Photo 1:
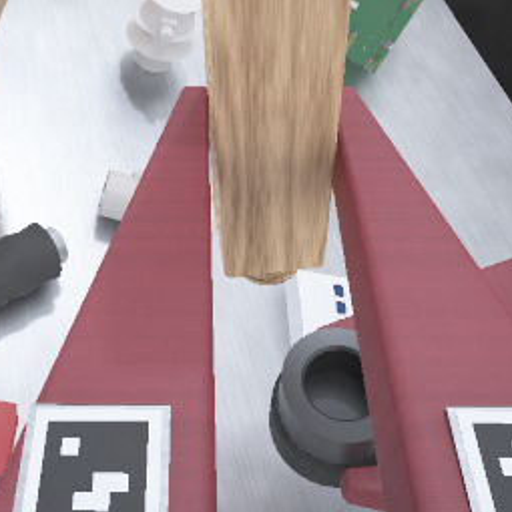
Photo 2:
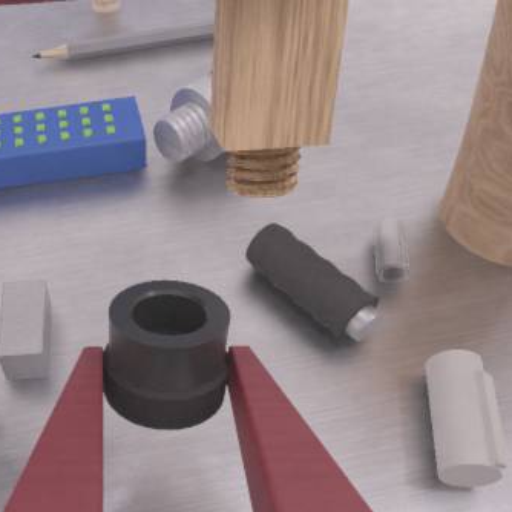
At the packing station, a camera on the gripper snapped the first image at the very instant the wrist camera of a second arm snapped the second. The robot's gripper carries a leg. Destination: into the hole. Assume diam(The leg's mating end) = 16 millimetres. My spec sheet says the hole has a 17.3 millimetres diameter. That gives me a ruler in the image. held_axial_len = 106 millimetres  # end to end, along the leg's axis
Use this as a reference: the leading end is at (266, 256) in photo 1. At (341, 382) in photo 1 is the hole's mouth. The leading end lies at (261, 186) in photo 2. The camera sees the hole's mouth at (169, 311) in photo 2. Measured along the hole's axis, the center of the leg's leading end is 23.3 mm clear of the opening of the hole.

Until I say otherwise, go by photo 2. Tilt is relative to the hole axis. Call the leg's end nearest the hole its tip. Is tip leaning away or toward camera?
toward
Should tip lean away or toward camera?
away
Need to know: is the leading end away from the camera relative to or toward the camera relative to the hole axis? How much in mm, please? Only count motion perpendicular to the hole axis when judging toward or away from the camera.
Away, 19.3 mm
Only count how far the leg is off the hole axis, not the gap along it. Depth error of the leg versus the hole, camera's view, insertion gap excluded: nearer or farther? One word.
farther
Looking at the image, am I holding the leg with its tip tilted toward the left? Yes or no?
No
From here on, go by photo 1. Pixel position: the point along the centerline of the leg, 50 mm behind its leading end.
(268, 112)
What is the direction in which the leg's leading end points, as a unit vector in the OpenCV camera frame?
[0.07, 0.65, 0.76]
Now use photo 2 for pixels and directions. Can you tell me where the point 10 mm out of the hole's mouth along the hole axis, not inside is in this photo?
(171, 273)
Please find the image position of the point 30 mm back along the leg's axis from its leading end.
(274, 35)
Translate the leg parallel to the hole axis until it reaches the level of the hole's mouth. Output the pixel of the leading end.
(246, 276)
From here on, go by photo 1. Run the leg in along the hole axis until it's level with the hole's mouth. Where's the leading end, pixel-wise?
(261, 309)
